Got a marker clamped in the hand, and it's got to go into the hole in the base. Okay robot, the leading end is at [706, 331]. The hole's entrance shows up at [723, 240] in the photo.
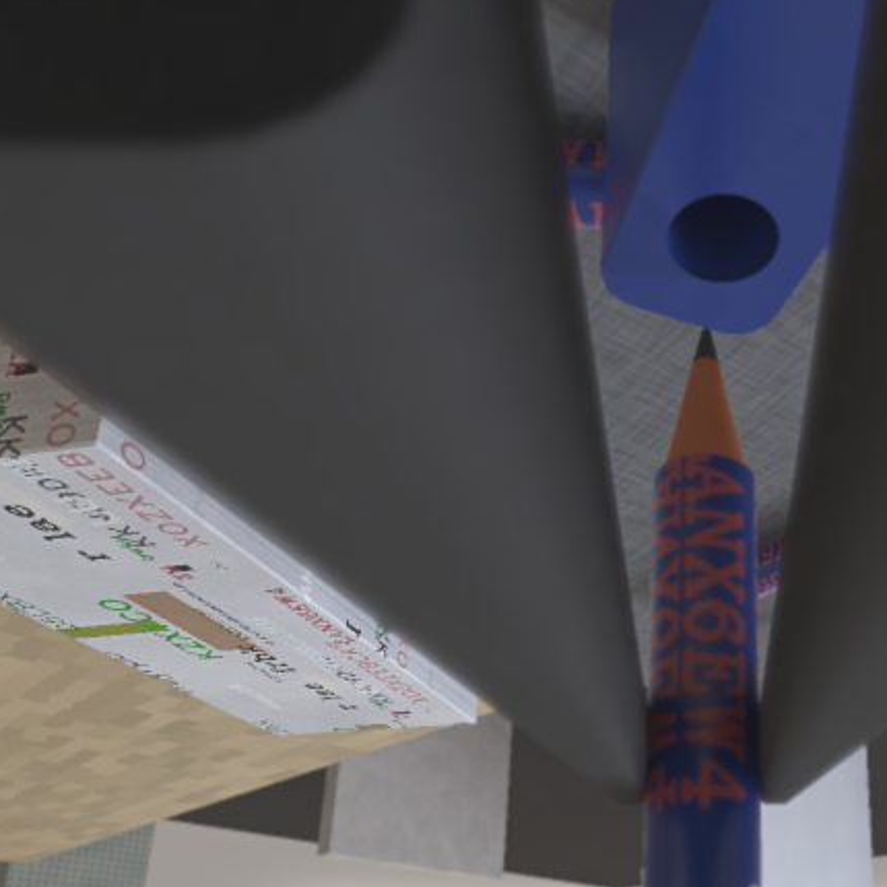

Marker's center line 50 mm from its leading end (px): [703, 637]
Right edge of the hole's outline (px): [779, 240]
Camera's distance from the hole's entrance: 15.4 cm
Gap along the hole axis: 8 mm
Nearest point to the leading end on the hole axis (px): [723, 288]
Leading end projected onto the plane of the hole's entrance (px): [706, 286]
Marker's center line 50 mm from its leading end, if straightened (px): [706, 641]
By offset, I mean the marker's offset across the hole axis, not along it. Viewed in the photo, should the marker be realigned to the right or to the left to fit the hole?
Right
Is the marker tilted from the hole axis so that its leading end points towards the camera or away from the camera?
Away
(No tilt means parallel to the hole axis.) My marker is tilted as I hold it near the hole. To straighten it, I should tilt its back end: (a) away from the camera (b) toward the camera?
a
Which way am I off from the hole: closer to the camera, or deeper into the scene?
Deeper into the scene.
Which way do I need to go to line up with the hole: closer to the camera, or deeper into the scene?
Closer to the camera.
